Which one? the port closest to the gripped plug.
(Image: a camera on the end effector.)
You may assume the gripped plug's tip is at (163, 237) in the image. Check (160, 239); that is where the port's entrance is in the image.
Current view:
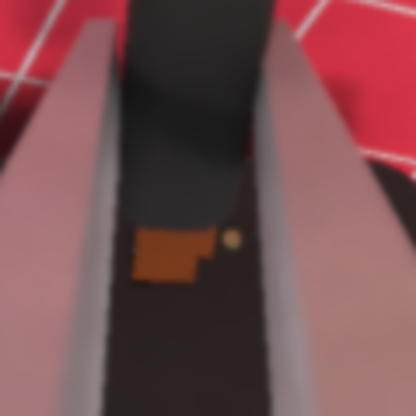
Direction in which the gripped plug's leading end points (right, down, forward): [-0.09, 0.67, 0.74]
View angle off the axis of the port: 30 degrees
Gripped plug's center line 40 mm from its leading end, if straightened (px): (177, 21)
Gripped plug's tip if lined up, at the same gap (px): (163, 201)
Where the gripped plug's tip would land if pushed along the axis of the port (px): (160, 274)
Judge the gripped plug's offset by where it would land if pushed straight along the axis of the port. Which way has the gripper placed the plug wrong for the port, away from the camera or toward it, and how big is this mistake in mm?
Toward the camera, 4.7 mm.
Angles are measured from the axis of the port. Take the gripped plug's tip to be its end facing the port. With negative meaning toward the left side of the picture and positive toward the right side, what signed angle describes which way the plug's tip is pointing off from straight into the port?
-3°
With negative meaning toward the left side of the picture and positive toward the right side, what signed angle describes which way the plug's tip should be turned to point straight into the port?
+3°
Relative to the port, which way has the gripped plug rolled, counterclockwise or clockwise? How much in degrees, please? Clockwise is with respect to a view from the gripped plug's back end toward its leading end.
Clockwise, 2 degrees
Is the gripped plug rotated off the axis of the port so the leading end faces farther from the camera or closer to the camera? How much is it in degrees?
Closer, 1 degree
